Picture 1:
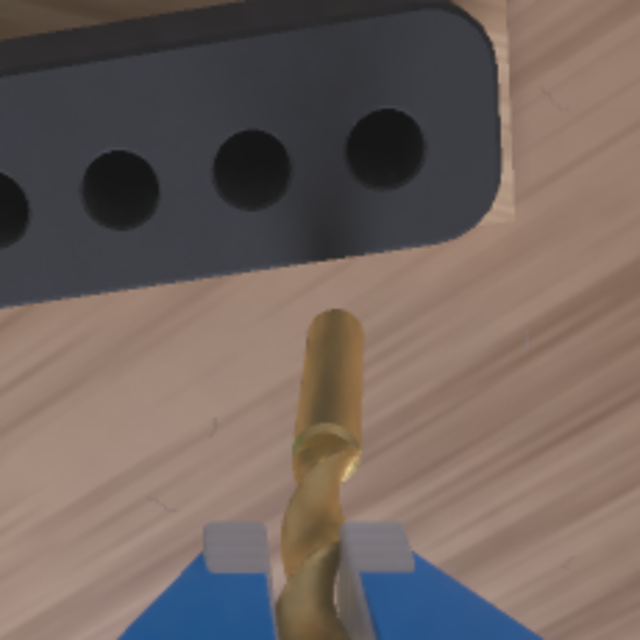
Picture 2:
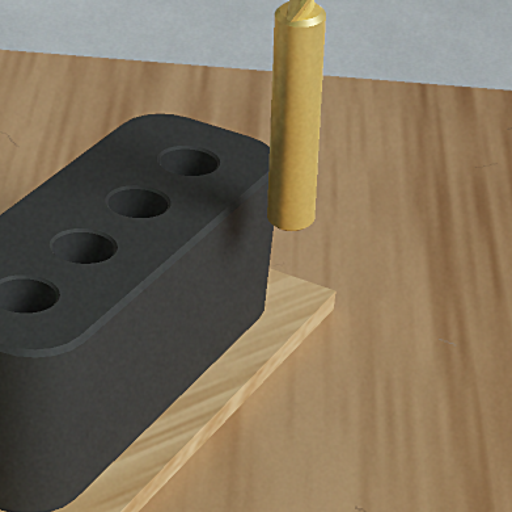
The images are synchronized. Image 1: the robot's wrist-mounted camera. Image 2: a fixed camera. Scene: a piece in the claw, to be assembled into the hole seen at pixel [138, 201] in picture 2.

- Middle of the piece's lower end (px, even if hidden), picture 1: (335,334)
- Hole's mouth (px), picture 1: (251,169)
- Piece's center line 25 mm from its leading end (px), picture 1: (330,405)
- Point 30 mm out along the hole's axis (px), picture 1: (262,232)
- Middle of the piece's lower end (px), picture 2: (290,220)
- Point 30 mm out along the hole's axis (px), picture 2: (149,39)
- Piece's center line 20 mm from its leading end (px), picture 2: (295,118)
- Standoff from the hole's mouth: 1 mm
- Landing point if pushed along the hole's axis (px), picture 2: (290,222)
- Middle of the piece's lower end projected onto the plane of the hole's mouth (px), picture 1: (335,332)

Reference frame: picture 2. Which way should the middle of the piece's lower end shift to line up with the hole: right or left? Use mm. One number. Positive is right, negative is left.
-26

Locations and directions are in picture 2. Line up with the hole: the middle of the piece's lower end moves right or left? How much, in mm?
26 mm left

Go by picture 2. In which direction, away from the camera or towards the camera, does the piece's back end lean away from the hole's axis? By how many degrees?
6° towards

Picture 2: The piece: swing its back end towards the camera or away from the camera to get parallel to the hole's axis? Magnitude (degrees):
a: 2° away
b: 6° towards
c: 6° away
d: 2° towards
c

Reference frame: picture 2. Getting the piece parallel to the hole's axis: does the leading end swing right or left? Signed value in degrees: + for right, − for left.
-4

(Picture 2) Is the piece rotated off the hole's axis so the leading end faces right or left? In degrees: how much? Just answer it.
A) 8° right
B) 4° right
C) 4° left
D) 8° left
B

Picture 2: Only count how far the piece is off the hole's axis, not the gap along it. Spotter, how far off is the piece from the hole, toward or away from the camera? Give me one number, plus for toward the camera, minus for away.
+3 mm

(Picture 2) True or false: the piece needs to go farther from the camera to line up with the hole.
True
